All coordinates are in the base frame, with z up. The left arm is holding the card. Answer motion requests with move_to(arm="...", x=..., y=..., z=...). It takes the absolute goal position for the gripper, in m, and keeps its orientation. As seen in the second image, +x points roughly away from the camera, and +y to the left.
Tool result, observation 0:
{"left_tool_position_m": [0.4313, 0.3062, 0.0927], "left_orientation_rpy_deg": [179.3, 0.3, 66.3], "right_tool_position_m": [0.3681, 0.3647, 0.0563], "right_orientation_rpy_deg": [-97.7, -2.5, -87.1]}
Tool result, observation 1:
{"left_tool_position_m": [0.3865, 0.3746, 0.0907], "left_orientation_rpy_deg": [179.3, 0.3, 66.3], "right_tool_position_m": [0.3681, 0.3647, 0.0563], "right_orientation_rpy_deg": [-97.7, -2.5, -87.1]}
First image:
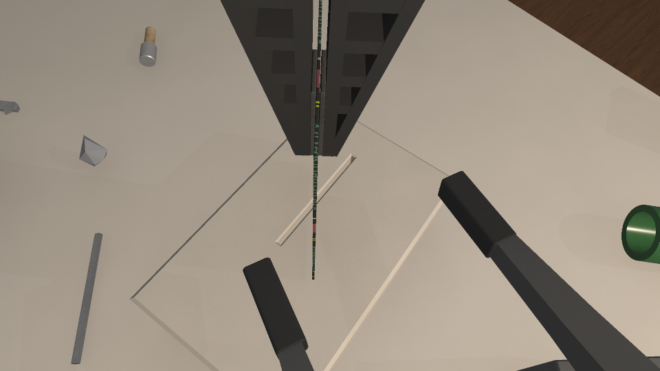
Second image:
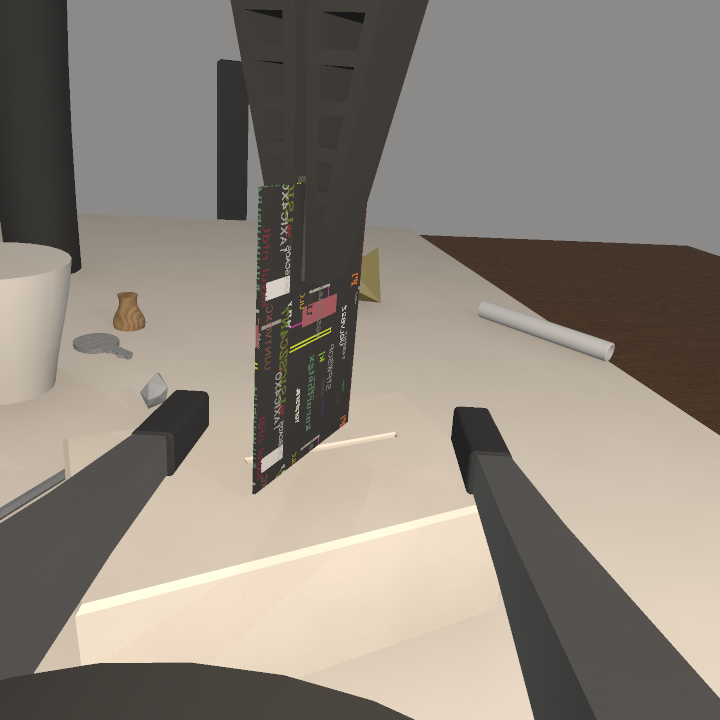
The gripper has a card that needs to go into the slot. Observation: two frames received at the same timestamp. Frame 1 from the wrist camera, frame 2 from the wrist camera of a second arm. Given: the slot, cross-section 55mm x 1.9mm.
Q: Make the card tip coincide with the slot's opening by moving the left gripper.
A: move_to(arm="left", x=0.3965, y=0.3690, z=0.0884)
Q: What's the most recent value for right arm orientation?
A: [-97.7, -2.5, -87.1]
